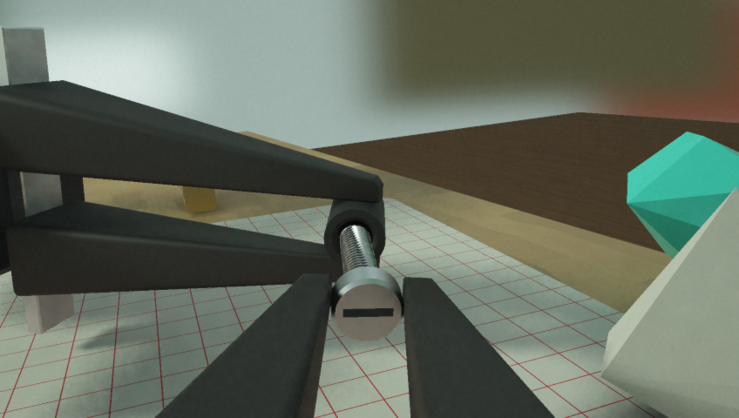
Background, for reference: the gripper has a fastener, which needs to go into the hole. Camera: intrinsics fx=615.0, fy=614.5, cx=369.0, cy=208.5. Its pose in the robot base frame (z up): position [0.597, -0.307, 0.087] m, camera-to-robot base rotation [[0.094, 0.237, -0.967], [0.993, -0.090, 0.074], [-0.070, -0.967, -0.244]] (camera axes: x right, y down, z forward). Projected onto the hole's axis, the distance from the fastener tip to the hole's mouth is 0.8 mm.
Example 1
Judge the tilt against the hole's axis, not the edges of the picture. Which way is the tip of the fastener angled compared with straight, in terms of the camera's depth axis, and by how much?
Toward the camera, 6.7°
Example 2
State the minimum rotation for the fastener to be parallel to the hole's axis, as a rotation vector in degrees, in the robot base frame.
[-1, -8, -6]
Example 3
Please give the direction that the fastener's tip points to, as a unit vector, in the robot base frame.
[-0.99, 0.00, 0.16]
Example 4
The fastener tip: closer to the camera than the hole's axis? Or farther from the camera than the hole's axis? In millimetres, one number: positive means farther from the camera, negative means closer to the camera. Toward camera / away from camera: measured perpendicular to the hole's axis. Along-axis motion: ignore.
-0.5
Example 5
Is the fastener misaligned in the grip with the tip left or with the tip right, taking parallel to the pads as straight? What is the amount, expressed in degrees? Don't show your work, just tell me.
Left, 6.8°
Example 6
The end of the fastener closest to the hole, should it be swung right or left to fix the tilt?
It should be swung right.
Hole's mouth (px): (354, 239)
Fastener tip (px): (354, 238)
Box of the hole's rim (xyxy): [336, 221, 372, 256]
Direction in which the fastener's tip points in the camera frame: [-0.10, -0.39, 0.91]
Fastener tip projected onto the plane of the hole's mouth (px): (354, 237)
